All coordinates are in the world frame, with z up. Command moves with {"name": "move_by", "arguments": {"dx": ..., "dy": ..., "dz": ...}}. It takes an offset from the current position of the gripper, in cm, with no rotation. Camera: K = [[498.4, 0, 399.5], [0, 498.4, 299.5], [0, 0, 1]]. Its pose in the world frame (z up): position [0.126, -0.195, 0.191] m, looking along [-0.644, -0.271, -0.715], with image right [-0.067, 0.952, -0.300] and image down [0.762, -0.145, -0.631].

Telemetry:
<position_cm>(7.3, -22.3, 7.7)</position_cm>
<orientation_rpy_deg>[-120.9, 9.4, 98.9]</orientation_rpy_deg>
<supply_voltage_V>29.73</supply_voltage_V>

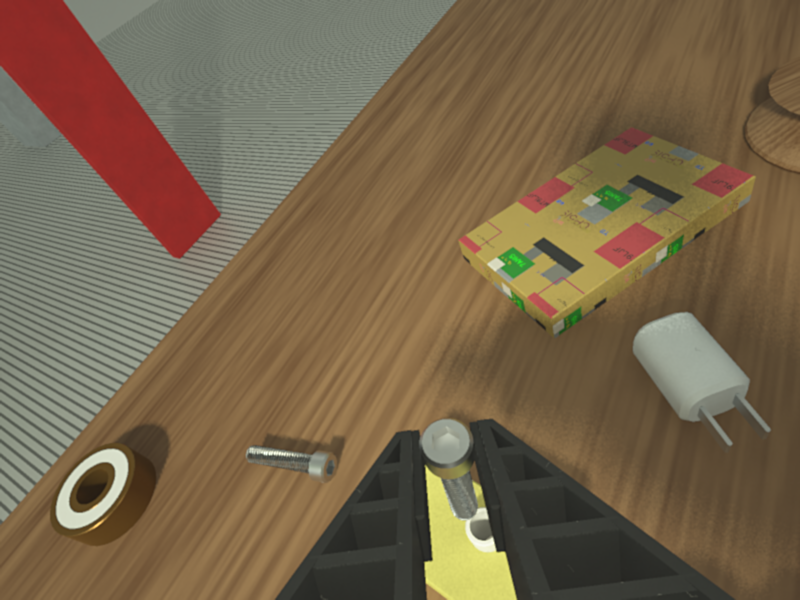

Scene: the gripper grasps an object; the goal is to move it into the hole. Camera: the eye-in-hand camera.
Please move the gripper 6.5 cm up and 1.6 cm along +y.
{"name": "move_by", "arguments": {"dx": 0.0, "dy": 1.6, "dz": 6.5}}
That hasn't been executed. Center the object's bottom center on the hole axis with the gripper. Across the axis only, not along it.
{"name": "move_by", "arguments": {"dx": 0.2, "dy": 0.3, "dz": 0.0}}
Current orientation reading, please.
[-120.9, 9.4, 98.9]
